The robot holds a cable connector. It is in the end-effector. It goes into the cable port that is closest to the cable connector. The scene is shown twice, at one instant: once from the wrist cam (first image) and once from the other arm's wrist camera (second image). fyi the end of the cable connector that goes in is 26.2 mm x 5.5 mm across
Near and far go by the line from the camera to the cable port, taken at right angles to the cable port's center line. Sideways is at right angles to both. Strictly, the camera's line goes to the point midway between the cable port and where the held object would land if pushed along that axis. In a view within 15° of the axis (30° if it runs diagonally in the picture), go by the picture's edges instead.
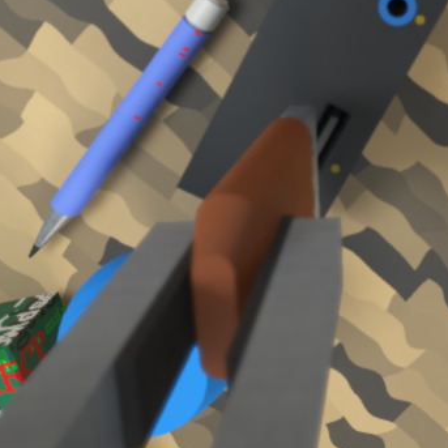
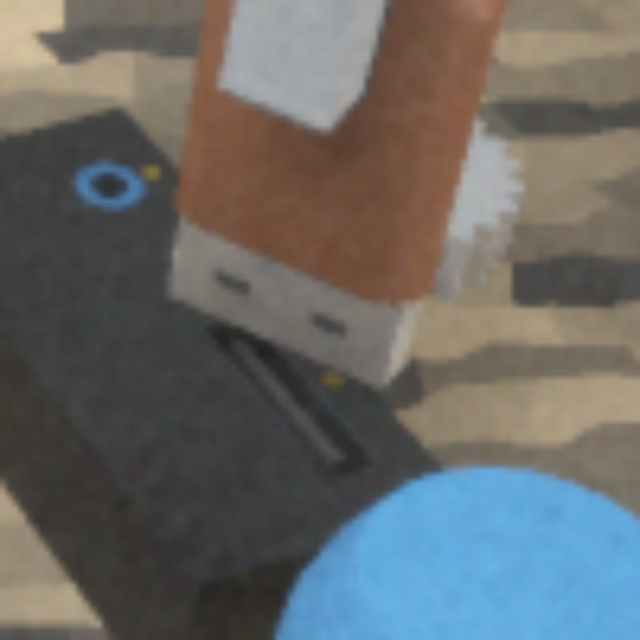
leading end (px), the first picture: [305, 163]
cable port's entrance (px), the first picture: [313, 156]
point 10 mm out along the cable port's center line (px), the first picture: [306, 174]
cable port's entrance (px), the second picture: [287, 394]
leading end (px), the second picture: [284, 328]
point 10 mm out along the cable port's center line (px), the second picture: [305, 325]
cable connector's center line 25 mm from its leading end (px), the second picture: [322, 142]
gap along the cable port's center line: 8.7 mm
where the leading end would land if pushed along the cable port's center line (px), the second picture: [269, 389]
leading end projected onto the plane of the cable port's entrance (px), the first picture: [311, 148]

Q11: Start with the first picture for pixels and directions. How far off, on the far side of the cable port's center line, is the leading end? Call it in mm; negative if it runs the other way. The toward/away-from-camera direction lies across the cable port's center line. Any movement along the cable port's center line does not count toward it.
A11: -1.7

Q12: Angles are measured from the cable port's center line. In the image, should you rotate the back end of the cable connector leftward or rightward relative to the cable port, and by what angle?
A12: Rightward, 3°

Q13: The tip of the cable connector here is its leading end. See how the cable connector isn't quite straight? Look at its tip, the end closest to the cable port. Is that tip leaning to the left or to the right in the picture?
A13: Right

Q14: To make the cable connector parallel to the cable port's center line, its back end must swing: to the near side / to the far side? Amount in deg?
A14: 0 deg

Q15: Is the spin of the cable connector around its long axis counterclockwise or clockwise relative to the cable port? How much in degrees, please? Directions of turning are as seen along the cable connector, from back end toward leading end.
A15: counterclockwise, 30 deg

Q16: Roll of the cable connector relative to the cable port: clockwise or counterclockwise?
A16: counterclockwise

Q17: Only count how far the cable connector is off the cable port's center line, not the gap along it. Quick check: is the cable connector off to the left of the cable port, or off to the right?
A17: It's off to the left.

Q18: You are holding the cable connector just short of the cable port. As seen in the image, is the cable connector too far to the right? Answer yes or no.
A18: No

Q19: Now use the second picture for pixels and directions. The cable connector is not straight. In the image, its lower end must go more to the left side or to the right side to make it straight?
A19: left
